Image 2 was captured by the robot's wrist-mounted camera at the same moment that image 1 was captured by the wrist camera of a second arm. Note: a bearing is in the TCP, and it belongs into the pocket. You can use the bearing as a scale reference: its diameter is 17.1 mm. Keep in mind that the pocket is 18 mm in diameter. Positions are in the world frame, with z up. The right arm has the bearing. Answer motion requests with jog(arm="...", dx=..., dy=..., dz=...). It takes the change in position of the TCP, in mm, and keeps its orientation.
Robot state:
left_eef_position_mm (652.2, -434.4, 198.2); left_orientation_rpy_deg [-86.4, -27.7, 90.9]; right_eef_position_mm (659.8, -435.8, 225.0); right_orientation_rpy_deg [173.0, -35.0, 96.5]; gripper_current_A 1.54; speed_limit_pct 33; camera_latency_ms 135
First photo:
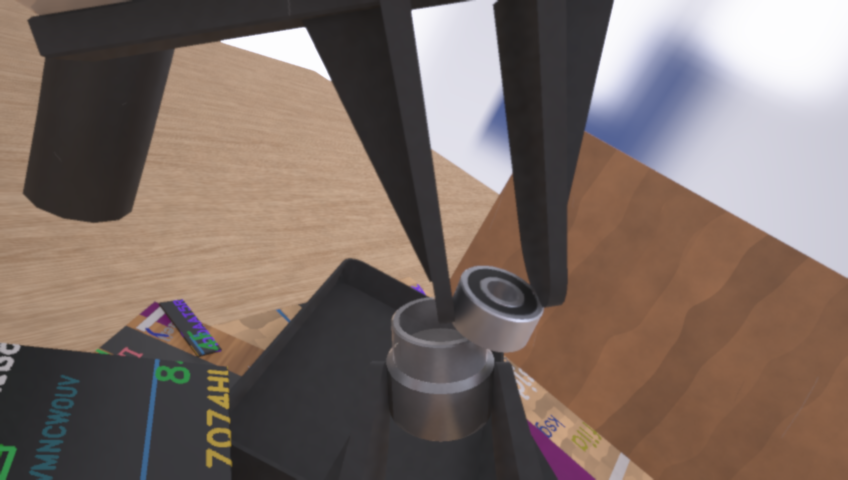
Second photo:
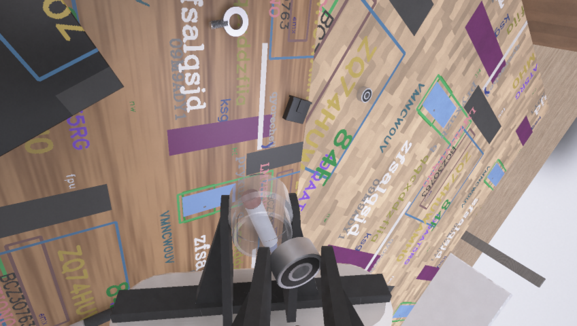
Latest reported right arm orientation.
[173.0, -35.0, 96.5]

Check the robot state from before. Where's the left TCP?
(652.2, -434.4, 198.2)
